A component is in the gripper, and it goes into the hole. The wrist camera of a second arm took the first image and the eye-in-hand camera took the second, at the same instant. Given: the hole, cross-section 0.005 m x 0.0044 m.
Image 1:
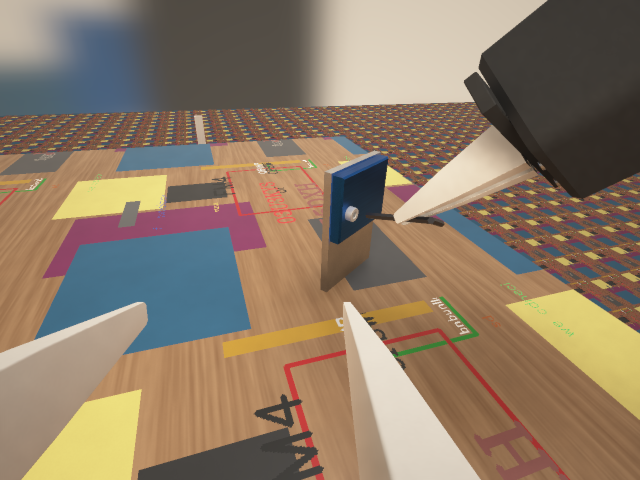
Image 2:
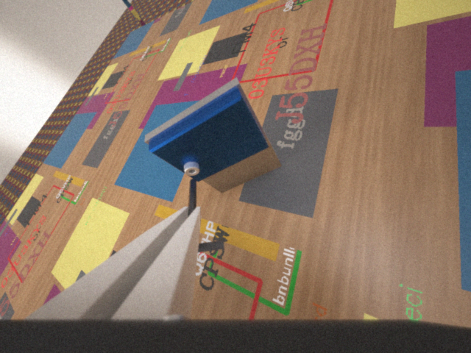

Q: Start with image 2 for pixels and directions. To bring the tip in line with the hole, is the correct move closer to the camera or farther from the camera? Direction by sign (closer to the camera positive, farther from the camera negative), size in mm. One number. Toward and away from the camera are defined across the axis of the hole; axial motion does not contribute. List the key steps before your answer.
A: Image 2: tip at (193, 180), hole at (192, 171)
Image 1: tip at (366, 215), hole at (354, 215)
Let g be the gap along the axis, d the offset away from image 2's camera, and s the offset to the right in image 2
s ≈ -0.1 mm
In image 2 it looks 6.1 mm out along the axis: 0.81 g + 0.58 d = 6.1
In image 1 it looks -2.5 mm across the axis (down is positive): 1.0 d + 0.07 s = -2.5
Solving: g = 9.3 mm, d = -2.5 mm
Answer: -2.5
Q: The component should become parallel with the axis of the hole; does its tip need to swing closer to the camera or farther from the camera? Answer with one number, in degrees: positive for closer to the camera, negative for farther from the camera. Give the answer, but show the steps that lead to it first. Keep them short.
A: Tip at (193, 180)
20 mm back along its center line: (192, 204)
If it were straight, that would be at (196, 206)
The difference has a component of 2.7 px closer to the camera
At about 0.69 px/mm, that's 2.7 / 0.69 = 3.9 mm
Its back end leans asin(3.9 / 20) = 11° that way, so its tip points farther from the camera
Answer: 11
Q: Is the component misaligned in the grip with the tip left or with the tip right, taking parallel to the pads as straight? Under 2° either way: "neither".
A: left
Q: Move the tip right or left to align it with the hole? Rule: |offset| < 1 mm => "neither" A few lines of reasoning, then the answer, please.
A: Tip at (193, 180), hole at (192, 171)
Gap along the axis ≈ 9.2 mm
Pushed straight in, it lands at (191, 169)
Its miss has a component of 0.2 px left
Scale that way ≈ 1.42 px/mm
Offset = 0.2 / 1.42 = 0.1 mm
Answer: neither
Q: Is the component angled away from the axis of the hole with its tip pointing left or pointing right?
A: right
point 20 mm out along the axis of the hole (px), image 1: (378, 223)
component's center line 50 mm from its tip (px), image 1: (435, 221)
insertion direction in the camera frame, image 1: [-0.80, -0.33, 0.51]
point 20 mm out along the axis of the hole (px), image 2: (195, 195)
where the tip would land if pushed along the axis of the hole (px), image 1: (356, 211)
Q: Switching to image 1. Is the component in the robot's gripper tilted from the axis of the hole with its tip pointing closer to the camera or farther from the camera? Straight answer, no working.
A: farther
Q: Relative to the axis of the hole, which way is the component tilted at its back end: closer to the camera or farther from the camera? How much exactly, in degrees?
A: closer, 6°
